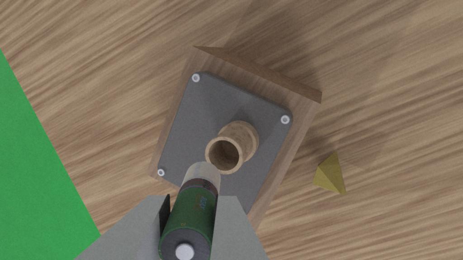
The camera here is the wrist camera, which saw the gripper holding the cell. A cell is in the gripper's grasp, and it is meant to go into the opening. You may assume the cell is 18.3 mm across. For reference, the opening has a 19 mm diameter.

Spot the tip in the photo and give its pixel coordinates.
(203, 177)
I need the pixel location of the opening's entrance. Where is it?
(223, 155)
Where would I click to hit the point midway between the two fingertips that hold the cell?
(193, 213)
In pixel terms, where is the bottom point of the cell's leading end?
(203, 193)
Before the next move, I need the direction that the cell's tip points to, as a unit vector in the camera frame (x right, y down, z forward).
[0.01, -0.24, 0.97]
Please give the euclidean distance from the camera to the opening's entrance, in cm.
19.9 cm
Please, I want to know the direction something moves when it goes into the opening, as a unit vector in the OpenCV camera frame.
[0.27, -0.21, 0.94]
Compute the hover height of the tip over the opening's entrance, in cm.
2.70
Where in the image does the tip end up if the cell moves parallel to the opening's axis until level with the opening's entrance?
(219, 162)
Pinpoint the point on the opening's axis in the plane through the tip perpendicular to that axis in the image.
(208, 170)
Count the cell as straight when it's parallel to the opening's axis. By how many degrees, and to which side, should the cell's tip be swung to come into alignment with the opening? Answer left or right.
15.0 degrees, right
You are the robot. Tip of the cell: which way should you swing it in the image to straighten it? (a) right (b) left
a
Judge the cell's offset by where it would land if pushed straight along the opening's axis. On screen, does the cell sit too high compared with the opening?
No
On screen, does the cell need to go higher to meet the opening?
Yes
